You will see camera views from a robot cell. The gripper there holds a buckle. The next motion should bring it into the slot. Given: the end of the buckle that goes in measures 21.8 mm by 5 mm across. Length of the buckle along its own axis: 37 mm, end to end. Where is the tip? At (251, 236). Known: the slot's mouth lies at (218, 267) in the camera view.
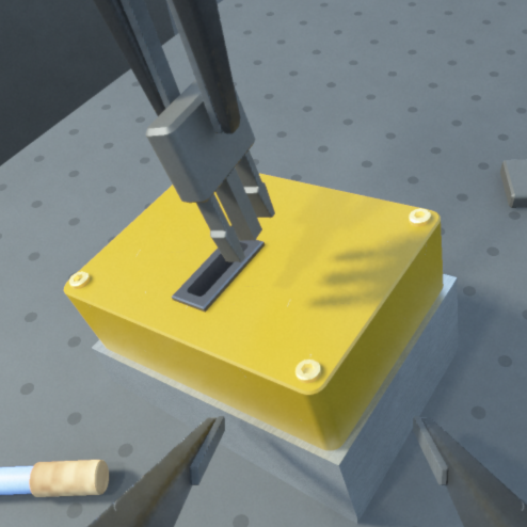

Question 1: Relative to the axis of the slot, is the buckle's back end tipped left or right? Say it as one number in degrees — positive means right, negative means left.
-4
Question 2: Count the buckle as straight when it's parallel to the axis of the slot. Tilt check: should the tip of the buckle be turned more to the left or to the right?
left
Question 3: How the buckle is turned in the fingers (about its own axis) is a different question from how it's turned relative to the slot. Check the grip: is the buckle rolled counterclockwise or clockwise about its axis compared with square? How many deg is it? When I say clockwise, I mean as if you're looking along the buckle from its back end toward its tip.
0°
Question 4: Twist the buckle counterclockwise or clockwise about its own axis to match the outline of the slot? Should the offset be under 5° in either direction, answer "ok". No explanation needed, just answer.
clockwise
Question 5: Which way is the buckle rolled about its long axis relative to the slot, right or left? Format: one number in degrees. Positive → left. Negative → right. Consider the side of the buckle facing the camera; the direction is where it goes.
-10
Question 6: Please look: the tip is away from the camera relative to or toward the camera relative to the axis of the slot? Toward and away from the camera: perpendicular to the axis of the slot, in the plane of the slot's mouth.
toward
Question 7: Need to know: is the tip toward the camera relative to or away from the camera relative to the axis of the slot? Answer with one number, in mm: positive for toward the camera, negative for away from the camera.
14.2
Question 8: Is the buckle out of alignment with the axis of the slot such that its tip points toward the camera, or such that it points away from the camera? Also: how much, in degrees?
5° toward
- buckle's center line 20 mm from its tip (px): (219, 168)
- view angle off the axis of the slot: 52°
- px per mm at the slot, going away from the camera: 2.2
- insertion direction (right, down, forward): [0.19, 0.62, 0.76]
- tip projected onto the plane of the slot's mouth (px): (268, 283)
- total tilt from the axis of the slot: 7°
